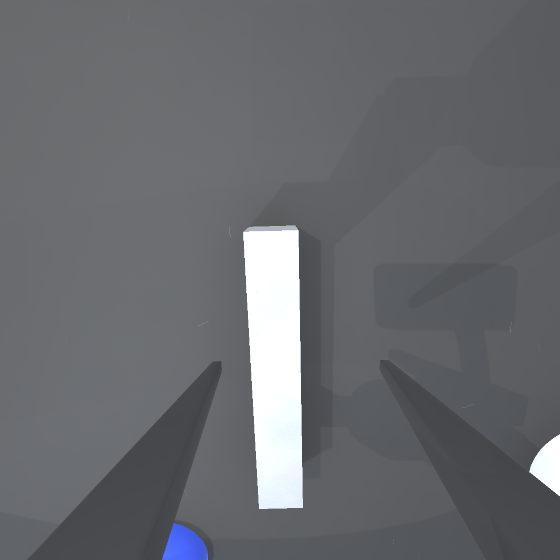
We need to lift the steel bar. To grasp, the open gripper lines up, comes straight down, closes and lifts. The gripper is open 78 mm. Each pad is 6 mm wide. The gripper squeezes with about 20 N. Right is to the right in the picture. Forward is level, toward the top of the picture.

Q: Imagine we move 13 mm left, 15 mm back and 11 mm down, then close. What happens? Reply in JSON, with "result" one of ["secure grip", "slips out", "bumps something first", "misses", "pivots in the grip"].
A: {"result": "secure grip"}

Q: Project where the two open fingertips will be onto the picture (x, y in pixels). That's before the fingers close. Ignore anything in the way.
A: (202, 380) and (347, 379)
